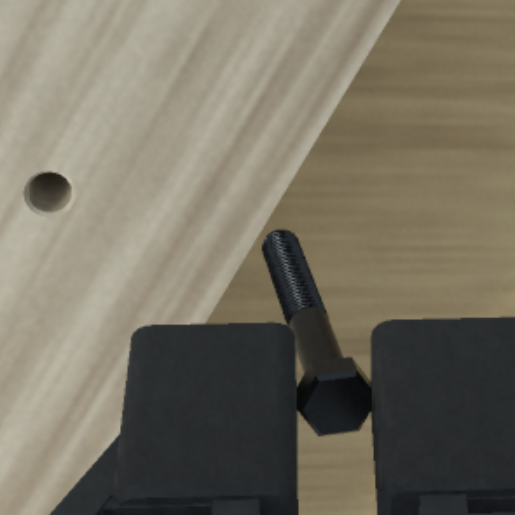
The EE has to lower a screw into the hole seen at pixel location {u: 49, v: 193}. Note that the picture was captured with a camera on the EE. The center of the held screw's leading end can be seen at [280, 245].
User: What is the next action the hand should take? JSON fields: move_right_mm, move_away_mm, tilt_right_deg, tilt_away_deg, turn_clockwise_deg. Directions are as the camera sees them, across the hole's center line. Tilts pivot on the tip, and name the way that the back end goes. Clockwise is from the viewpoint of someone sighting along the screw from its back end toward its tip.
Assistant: {"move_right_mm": -17.1, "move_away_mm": -3.5, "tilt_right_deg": -1, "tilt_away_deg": -1, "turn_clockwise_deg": 0}
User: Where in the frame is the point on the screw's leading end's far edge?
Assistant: [282, 262]
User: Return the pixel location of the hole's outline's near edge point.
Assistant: [45, 174]
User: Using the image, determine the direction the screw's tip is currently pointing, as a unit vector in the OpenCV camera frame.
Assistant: [-0.19, -0.41, 0.89]
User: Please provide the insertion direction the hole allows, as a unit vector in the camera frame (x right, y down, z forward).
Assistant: [-0.17, -0.39, 0.91]
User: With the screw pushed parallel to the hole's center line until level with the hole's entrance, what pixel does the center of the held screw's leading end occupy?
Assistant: [264, 197]
